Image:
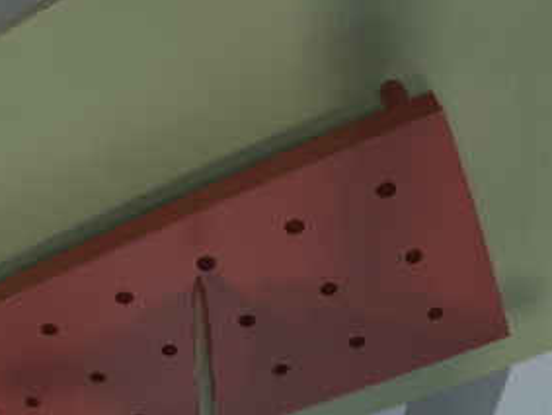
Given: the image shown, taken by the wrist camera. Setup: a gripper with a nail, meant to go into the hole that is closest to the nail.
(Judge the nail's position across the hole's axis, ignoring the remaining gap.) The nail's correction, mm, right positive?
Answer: 2 mm

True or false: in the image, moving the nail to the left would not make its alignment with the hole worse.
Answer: False
